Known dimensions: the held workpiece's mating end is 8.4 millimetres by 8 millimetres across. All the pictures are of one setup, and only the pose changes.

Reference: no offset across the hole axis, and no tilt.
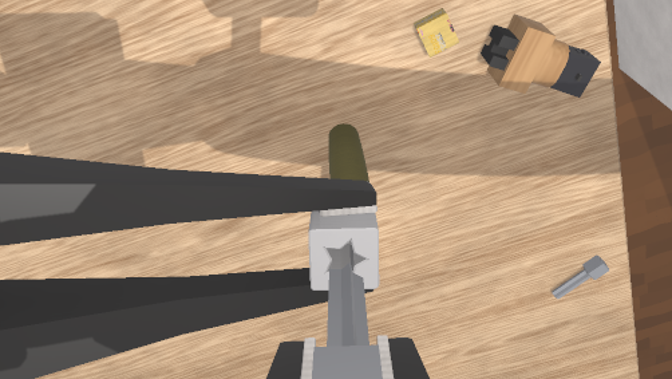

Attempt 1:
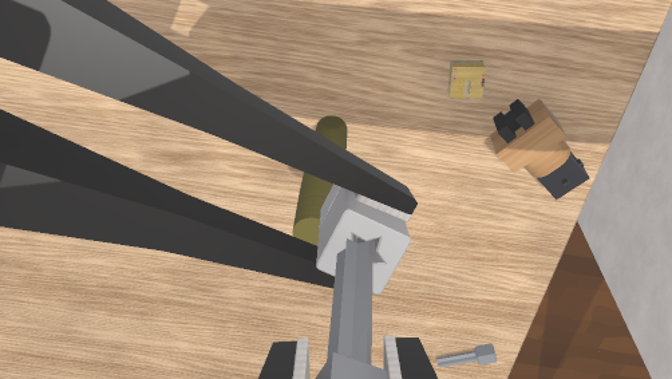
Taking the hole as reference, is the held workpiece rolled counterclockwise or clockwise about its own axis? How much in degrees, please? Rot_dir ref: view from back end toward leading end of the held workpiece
1° counterclockwise

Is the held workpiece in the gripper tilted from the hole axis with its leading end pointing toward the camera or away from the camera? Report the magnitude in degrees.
15° toward

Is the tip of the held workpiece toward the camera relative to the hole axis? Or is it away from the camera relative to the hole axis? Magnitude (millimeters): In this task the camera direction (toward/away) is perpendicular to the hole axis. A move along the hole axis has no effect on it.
2.4 mm toward
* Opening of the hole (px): (363, 254)
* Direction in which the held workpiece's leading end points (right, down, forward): [0.03, -0.52, 0.85]

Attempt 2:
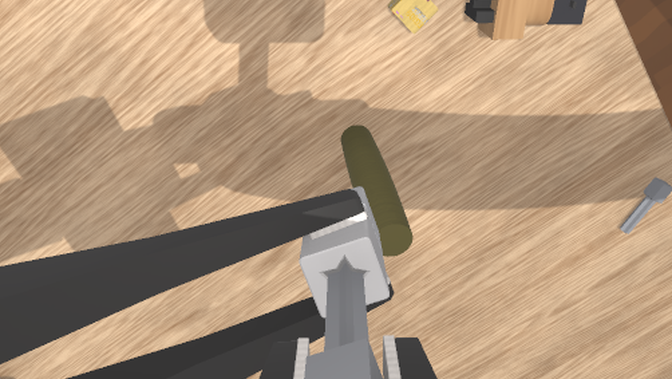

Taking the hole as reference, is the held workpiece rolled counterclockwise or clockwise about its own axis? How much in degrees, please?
0°

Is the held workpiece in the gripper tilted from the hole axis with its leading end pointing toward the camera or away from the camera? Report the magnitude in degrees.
0°

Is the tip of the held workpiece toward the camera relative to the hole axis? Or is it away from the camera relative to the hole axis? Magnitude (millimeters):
0.1 mm toward
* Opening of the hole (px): (345, 279)
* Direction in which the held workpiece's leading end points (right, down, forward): [-0.03, -0.28, 0.96]

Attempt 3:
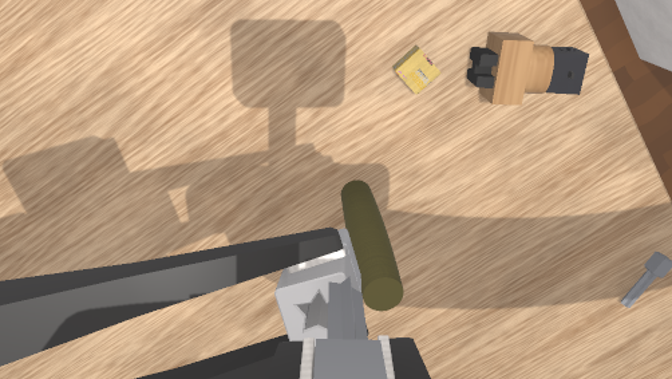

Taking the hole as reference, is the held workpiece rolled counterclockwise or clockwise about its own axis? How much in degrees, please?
18° clockwise

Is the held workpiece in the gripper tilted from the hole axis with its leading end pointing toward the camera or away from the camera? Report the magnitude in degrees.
1° away

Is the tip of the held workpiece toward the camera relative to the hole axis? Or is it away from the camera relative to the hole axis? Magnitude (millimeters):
6.1 mm toward
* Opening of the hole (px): (318, 313)
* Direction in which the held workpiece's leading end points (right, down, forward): [-0.04, -0.16, 0.99]

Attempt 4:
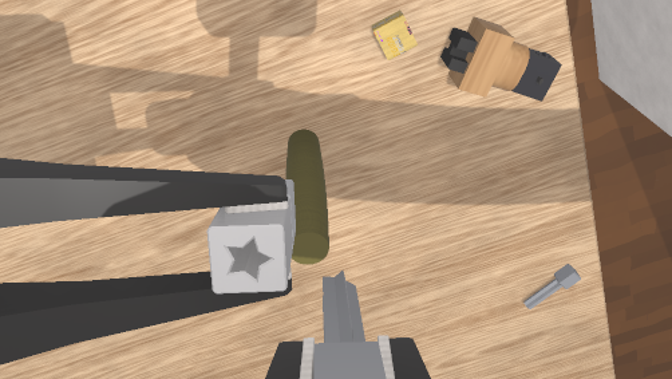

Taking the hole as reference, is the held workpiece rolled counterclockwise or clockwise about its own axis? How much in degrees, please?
2° clockwise

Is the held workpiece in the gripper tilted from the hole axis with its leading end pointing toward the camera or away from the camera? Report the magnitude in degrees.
3° away

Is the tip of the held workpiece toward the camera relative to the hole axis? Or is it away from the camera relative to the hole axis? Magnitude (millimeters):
3.4 mm away
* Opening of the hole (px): (247, 260)
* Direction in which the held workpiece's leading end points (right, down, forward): [-0.08, -0.21, 0.97]

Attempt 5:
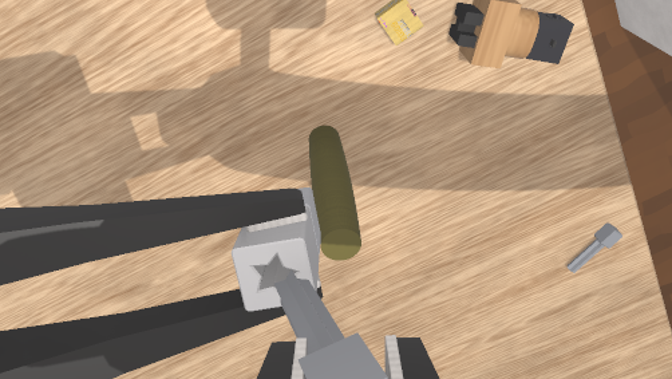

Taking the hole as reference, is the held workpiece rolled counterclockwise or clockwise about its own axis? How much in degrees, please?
6° counterclockwise

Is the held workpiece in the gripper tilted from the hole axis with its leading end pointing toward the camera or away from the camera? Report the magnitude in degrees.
6° away

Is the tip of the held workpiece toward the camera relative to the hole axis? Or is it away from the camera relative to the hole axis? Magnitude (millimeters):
0.3 mm away
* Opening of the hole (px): (274, 276)
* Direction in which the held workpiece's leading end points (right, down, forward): [-0.34, -0.22, 0.92]
